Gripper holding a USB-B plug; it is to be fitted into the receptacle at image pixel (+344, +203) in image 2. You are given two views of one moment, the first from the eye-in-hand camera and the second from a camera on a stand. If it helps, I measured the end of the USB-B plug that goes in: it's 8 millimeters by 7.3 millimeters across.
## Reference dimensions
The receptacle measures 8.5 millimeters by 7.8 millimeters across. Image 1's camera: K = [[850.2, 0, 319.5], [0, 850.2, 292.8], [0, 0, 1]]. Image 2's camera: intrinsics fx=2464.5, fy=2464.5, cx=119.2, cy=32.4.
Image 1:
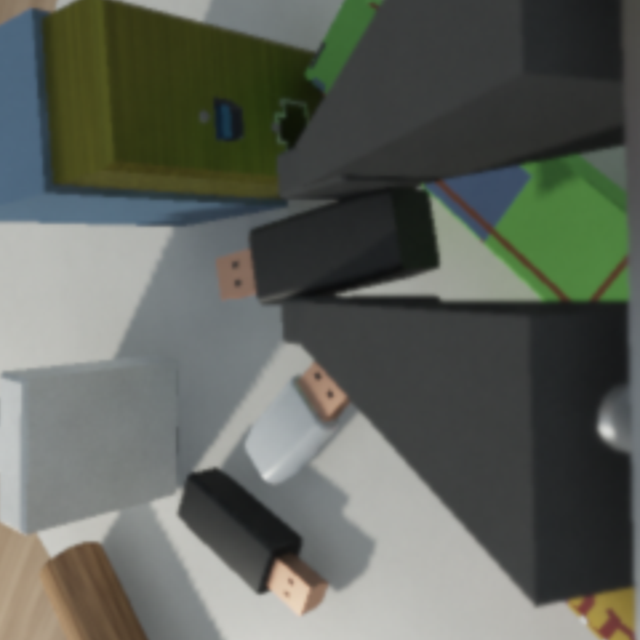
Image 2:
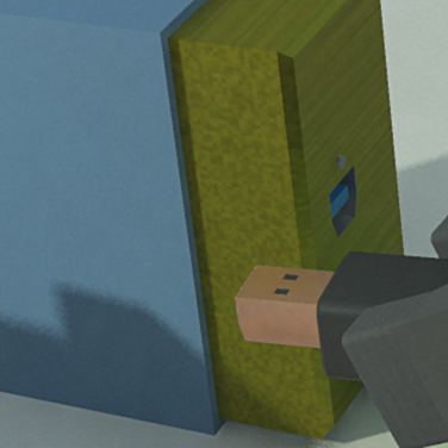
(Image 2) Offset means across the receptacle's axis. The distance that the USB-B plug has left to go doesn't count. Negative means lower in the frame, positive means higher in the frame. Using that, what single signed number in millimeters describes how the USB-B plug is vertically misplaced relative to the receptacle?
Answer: -15.5 mm
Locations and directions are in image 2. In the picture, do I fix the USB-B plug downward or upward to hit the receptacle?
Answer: Fix it upward in the picture.
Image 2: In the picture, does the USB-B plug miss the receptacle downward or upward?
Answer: It misses downward in the picture.
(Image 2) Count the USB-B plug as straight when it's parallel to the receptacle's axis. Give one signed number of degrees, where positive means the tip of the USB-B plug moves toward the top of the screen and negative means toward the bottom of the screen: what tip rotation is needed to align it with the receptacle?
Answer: 4
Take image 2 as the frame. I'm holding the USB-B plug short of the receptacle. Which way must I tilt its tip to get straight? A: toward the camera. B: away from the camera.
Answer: B
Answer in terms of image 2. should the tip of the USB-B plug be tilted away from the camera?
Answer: yes
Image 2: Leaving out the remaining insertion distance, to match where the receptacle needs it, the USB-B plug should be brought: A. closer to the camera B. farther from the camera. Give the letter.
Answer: B
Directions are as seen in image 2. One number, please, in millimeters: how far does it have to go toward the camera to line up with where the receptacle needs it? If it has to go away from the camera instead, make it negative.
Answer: -27.9 mm
